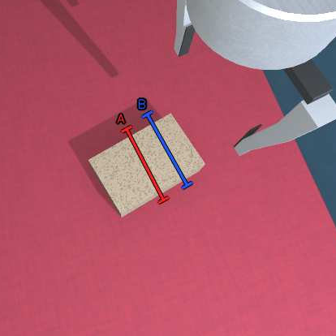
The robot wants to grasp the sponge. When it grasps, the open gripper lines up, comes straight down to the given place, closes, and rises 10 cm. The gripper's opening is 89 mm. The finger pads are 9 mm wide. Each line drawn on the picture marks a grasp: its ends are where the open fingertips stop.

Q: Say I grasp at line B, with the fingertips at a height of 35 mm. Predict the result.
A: The fingers miss it, and close on air.
